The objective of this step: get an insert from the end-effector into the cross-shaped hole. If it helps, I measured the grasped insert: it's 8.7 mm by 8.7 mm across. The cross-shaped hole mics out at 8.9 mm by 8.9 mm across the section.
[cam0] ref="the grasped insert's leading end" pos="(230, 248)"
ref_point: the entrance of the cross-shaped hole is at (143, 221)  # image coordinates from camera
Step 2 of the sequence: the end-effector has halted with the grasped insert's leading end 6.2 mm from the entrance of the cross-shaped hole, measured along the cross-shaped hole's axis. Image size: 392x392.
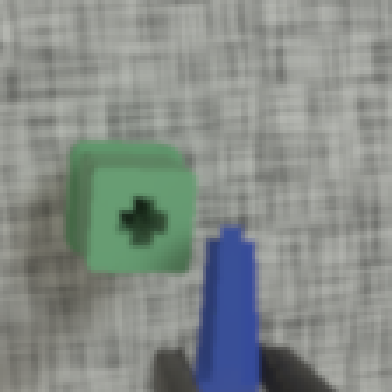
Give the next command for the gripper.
Tilt the insert's tail end 14° right and 11° up in the image, pivoting on its tip. Twist it 3° clockwise, as seen from its tail end. Shift the insert 15 mm left and 4 mm up in the image. Then slide it straight in.
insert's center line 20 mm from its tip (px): (228, 301)
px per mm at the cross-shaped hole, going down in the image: 5.5
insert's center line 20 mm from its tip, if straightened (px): (262, 277)
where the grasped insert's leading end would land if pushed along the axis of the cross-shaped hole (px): (221, 241)
